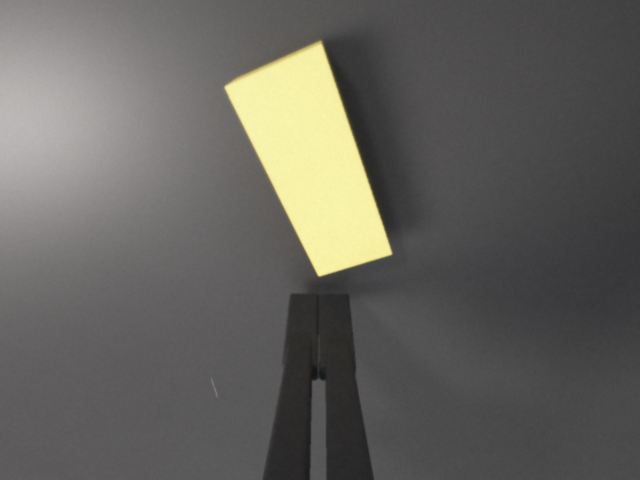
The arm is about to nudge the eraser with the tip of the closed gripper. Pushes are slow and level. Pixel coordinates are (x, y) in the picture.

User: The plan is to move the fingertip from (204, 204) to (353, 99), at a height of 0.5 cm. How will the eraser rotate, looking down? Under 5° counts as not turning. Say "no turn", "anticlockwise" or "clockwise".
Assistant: clockwise
